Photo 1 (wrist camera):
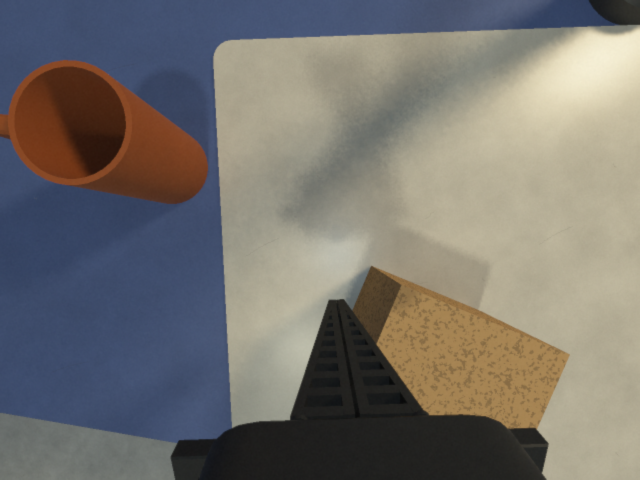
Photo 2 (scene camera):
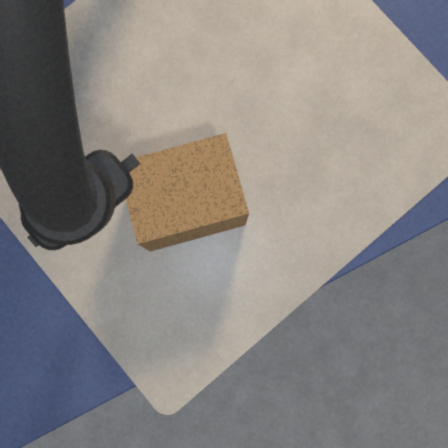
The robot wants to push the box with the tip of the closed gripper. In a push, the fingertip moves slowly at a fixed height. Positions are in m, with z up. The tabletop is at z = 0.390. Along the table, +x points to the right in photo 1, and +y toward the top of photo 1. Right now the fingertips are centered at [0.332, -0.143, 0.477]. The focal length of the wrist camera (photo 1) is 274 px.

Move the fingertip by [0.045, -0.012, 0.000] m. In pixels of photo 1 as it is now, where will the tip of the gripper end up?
[407, 323]

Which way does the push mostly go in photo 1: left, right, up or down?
right

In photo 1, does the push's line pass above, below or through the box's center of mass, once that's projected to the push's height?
Above it

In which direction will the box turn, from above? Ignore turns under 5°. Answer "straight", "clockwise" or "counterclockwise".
clockwise

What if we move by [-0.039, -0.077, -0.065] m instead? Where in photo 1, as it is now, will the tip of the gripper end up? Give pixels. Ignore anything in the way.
[287, 372]

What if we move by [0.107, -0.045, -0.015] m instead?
[488, 363]

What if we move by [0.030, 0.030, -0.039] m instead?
[372, 252]

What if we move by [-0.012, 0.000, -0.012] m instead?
[317, 300]
